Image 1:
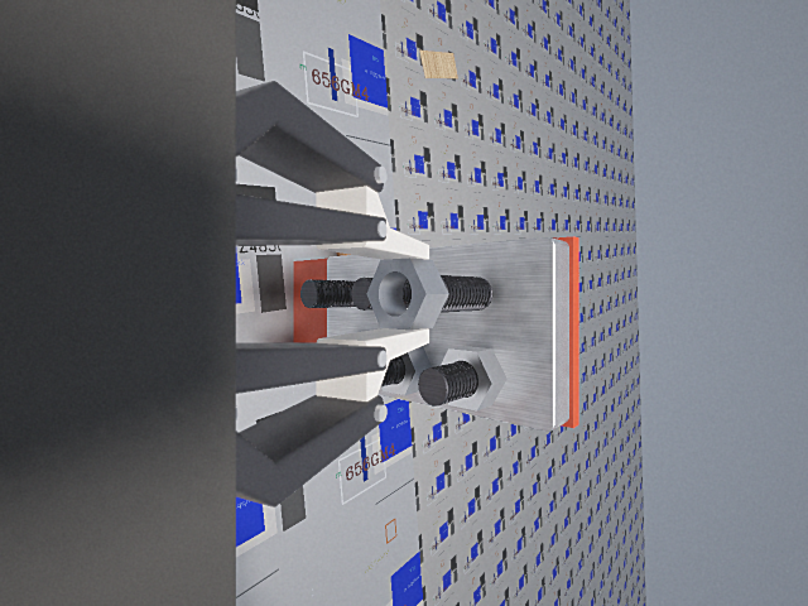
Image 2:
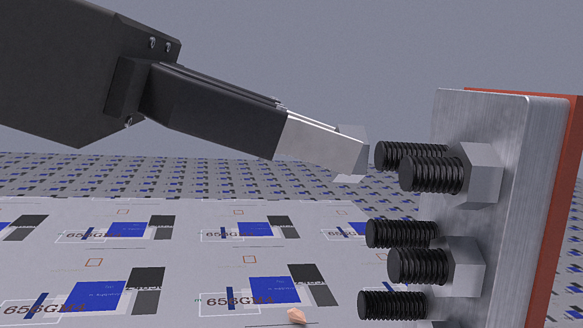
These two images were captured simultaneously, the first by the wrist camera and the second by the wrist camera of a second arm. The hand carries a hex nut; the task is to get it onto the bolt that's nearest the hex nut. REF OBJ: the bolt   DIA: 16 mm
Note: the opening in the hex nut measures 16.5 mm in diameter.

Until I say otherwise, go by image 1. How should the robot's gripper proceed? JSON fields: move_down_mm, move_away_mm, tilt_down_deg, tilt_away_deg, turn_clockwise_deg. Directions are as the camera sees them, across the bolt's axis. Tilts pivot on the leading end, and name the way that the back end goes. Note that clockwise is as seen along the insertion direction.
{"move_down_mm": 0.0, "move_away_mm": 0.0, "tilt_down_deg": 0, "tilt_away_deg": 0, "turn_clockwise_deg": 0}
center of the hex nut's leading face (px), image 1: x=418, y=293
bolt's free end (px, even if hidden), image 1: x=432, y=293
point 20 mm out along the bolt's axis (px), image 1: x=398, y=293
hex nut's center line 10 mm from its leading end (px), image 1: x=401, y=293
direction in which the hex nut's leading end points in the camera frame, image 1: [0.66, 0.00, 0.75]
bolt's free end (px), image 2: x=378, y=155
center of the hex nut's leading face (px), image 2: x=361, y=154
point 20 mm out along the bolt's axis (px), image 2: x=339, y=153
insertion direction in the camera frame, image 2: [0.99, 0.05, 0.11]
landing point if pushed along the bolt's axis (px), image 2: x=378, y=155
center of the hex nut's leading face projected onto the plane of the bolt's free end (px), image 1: x=432, y=293
